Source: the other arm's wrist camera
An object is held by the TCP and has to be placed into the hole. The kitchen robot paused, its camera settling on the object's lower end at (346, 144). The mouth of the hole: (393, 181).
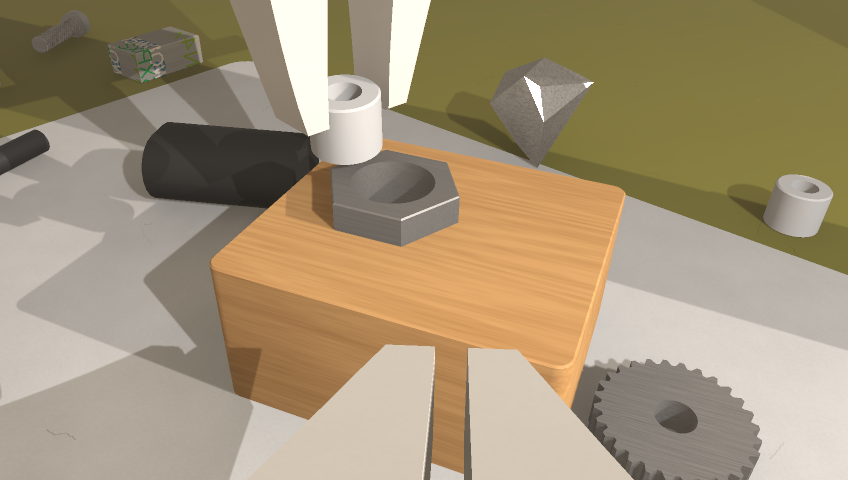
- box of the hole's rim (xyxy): [350, 161, 435, 203]
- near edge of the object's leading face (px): (346, 164)
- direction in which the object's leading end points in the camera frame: [-0.02, 0.75, 0.66]
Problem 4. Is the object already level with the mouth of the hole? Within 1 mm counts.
no
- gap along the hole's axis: 4.3 mm
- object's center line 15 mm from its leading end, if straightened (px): (344, 95)
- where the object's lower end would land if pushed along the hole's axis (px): (347, 157)
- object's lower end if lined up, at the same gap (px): (393, 167)
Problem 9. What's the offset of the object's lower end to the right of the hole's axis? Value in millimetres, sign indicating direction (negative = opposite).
-12.8
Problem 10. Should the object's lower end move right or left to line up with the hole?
right
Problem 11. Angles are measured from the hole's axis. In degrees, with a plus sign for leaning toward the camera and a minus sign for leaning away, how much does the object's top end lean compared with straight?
+7°
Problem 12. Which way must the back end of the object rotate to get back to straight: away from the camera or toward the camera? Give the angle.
Away from the camera, 7°
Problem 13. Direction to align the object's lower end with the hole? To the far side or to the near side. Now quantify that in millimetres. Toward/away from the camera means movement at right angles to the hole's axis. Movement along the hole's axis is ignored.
near side, 14.4 mm
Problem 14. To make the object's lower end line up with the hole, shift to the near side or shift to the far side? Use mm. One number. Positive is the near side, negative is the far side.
+14.4
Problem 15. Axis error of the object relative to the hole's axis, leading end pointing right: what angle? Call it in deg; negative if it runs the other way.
+1
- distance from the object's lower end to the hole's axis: 19.2 mm
